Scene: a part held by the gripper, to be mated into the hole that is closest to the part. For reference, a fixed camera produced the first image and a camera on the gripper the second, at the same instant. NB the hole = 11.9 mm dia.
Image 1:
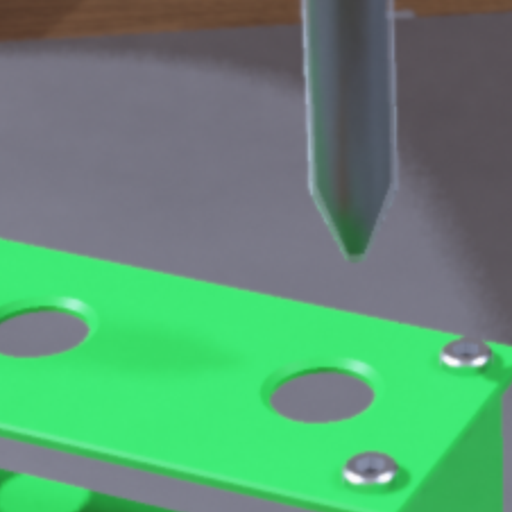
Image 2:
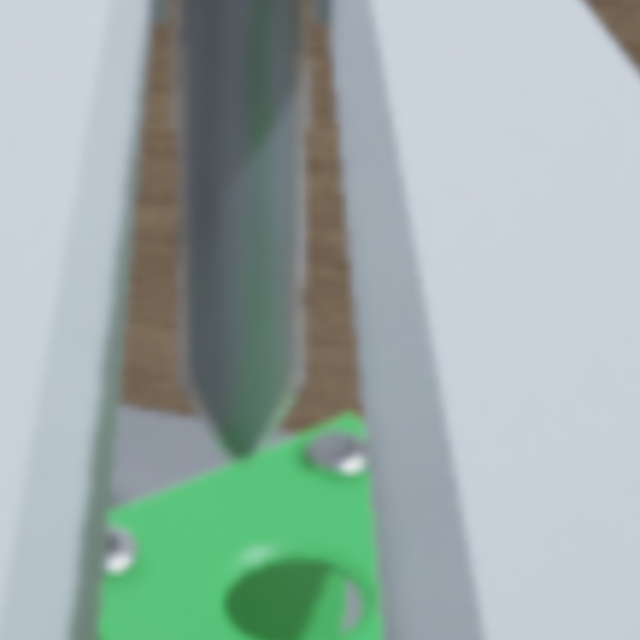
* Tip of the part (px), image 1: (356, 257)
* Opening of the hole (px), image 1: (322, 389)
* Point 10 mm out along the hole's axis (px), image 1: (319, 311)
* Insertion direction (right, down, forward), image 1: [-0.02, 0.92, 0.39]
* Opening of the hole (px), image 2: (292, 595)
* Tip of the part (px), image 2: (240, 457)
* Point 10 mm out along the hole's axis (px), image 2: (294, 514)
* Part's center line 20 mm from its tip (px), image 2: (240, 264)
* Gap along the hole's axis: 15.9 mm
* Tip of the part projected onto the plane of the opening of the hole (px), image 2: (240, 588)
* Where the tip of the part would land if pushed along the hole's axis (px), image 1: (360, 380)
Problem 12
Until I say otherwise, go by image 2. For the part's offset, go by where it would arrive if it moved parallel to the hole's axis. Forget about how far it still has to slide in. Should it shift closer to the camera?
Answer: Yes
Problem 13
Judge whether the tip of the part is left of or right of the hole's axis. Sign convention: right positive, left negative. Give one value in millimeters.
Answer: -4.4
